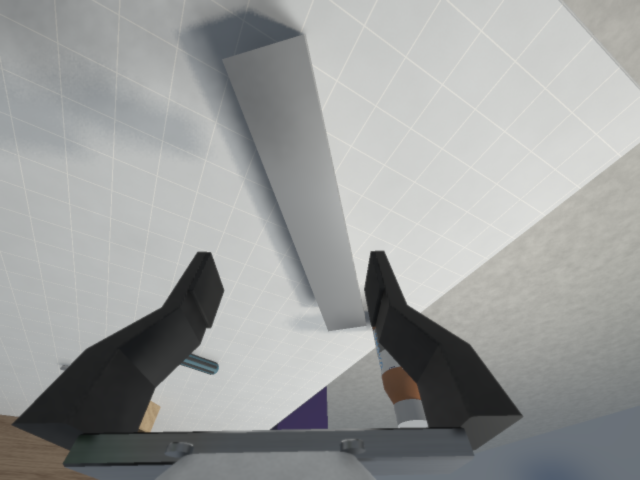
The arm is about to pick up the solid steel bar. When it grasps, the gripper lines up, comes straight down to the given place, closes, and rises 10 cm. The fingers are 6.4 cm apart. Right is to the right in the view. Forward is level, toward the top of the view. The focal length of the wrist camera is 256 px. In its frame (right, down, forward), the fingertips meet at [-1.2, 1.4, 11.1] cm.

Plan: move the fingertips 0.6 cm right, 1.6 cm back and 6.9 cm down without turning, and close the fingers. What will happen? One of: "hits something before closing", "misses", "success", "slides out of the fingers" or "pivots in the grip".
misses
